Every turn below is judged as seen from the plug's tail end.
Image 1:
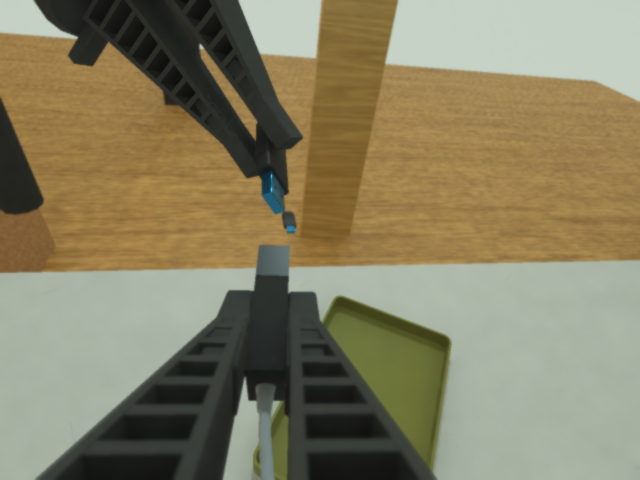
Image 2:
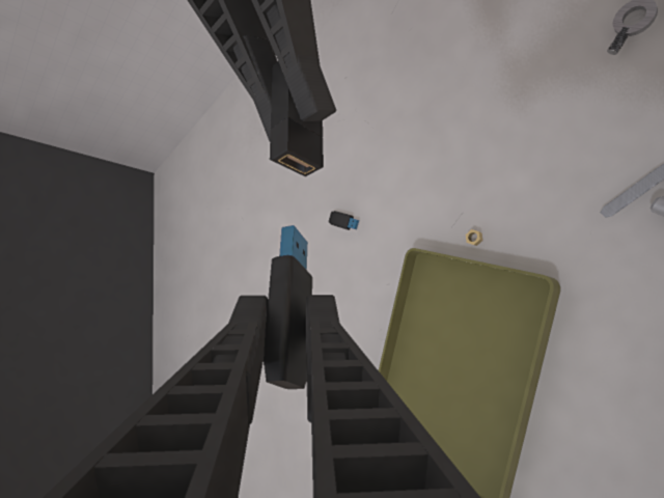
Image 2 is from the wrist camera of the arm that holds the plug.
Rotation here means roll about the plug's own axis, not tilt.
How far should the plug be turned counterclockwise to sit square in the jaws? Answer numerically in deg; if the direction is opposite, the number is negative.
-22.2

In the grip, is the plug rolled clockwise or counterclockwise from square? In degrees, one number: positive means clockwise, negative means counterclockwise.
-22.2

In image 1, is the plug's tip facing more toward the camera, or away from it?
Toward
